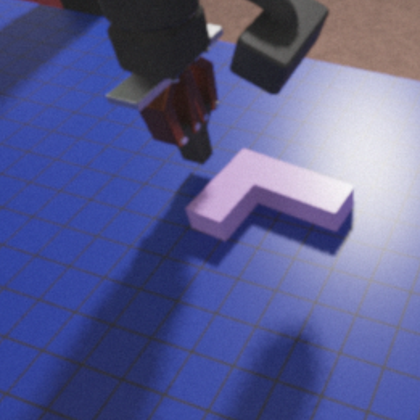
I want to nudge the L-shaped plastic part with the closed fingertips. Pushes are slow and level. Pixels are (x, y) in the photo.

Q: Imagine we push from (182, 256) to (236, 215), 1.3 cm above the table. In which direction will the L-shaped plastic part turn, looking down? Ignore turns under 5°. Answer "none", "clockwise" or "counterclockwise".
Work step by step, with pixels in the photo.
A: In the photo, it goes mostly right.
The center of mass is at (269, 193). Projected to the push's height, it's at (268, 189).
The push's line passes through the center of mass.
Pushing right, through the center of mass, slides it with almost no turn.
Answer: none
